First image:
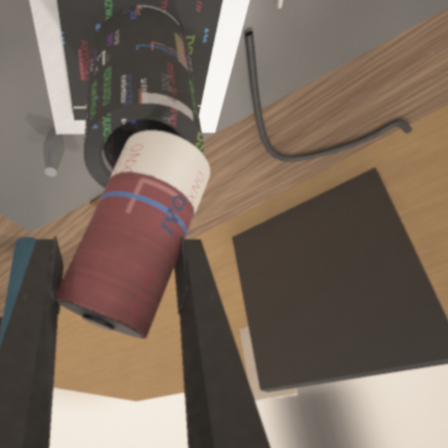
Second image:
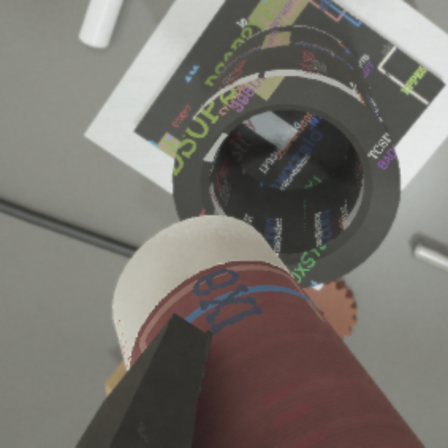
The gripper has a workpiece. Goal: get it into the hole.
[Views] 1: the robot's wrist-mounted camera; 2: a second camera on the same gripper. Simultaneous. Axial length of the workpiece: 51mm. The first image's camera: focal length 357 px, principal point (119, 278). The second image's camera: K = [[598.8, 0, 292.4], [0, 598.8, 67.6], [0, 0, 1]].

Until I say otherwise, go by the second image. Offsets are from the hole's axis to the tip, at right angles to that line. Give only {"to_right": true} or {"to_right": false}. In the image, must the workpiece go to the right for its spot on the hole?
{"to_right": true}
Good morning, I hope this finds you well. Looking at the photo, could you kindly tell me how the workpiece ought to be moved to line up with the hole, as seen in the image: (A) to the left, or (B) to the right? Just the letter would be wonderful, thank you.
B
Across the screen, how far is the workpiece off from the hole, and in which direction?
12 mm to the left
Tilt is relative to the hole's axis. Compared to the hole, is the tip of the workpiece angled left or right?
Left.
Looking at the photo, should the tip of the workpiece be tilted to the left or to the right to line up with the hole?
To the right.
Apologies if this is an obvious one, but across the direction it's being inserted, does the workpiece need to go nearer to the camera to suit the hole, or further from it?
nearer
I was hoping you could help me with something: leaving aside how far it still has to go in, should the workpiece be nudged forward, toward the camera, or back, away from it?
forward
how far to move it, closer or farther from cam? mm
closer, 11 mm
